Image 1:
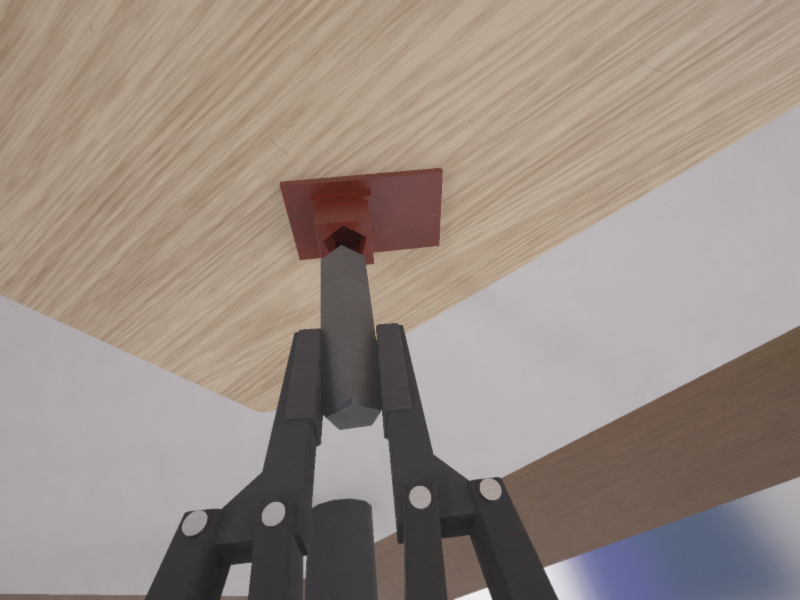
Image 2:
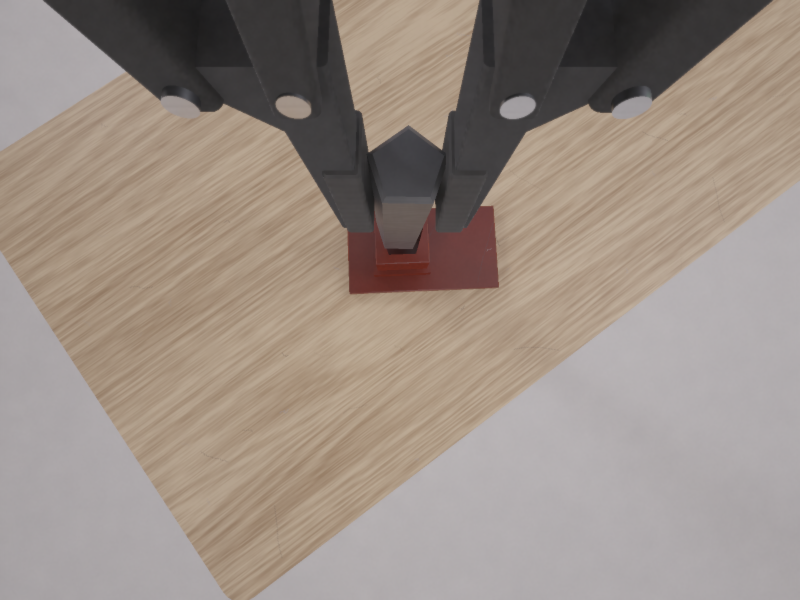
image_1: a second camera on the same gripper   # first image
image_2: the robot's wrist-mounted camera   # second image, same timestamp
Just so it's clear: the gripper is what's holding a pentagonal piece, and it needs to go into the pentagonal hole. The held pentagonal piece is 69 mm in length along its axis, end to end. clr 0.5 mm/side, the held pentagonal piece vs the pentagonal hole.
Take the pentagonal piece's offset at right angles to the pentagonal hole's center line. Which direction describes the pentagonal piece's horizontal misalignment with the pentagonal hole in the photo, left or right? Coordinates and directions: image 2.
Left
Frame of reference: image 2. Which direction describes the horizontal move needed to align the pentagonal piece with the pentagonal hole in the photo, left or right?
Right
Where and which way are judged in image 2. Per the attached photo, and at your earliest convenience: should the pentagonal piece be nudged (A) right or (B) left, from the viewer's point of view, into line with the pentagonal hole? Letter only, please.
A
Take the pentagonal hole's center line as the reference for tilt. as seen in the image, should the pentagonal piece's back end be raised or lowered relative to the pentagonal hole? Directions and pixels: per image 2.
it should be raised.
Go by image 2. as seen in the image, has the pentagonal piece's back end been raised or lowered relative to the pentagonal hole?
it's been lowered.
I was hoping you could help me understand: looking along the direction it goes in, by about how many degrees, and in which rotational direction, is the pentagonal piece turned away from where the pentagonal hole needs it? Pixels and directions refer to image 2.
3° clockwise
